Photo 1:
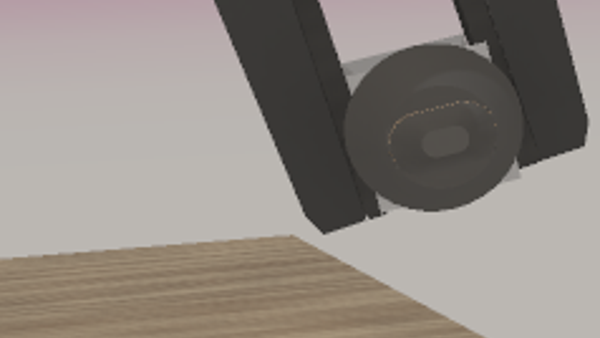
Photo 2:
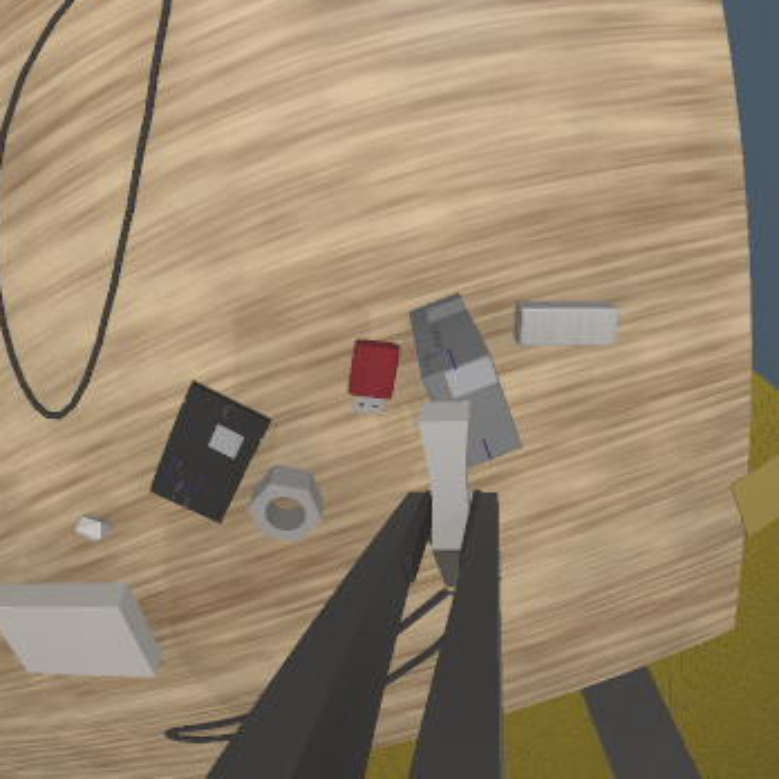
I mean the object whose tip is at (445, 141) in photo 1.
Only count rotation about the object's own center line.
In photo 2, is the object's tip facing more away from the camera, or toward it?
away
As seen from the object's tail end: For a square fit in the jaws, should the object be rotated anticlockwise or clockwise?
clockwise
